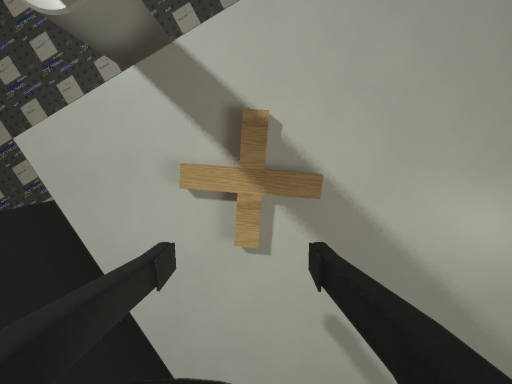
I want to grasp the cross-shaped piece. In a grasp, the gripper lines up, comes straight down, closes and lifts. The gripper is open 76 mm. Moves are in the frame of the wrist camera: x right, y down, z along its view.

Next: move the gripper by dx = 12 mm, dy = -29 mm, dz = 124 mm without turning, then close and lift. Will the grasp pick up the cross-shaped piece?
No

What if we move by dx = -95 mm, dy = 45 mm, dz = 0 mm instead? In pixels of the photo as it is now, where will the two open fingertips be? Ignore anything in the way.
(10, 333) and (141, 334)

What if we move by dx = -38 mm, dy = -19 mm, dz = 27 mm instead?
(134, 217) and (244, 217)

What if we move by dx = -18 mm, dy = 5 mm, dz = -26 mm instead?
(116, 282) and (280, 282)

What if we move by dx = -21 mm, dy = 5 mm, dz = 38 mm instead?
(165, 248) and (268, 248)

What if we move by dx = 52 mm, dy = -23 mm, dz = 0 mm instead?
(267, 215) and (400, 215)

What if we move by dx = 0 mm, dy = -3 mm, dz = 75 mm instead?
(204, 229) and (289, 229)

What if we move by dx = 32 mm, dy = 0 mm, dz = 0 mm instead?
(231, 255) and (364, 255)

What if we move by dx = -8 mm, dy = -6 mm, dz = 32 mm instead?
(179, 235) and (287, 235)
